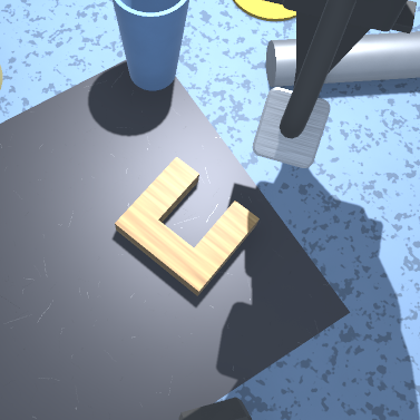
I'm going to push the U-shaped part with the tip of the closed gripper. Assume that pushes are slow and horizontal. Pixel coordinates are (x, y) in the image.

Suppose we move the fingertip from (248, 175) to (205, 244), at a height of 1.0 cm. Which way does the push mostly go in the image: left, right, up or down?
down

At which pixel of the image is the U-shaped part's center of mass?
(182, 228)

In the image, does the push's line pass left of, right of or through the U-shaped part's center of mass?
Right of it

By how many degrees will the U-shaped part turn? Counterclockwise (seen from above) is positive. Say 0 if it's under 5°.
-32
